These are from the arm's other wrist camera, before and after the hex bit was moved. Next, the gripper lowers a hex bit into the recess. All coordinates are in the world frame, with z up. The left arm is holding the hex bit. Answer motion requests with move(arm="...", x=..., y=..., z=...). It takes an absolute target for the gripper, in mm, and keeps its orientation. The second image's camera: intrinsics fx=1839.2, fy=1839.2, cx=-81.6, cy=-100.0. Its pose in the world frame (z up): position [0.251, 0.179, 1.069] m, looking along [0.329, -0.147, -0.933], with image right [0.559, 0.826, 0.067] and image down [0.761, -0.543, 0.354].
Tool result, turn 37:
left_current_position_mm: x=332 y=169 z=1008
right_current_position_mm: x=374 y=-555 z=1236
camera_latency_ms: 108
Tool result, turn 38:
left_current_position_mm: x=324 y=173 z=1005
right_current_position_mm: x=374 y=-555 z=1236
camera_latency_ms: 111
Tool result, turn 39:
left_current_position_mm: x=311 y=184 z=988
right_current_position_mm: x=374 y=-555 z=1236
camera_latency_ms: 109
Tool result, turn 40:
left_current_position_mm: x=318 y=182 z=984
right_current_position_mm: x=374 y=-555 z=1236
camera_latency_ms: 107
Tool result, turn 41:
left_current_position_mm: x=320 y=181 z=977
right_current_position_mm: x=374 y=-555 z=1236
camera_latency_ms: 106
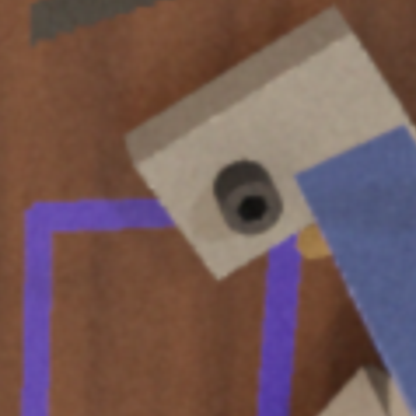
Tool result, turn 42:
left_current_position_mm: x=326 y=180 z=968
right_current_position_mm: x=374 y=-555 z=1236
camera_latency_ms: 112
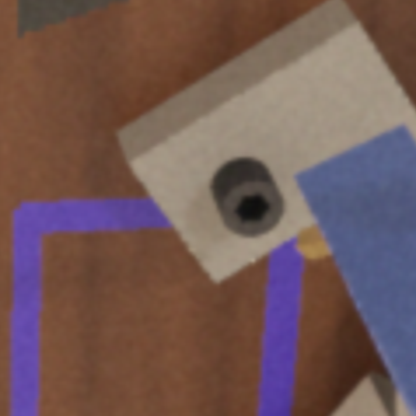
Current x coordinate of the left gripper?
326

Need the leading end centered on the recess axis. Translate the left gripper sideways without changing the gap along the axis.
move(arm="left", x=326, y=176, z=968)

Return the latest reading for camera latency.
112 ms

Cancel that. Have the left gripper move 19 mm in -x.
move(arm="left", x=307, y=180, z=968)
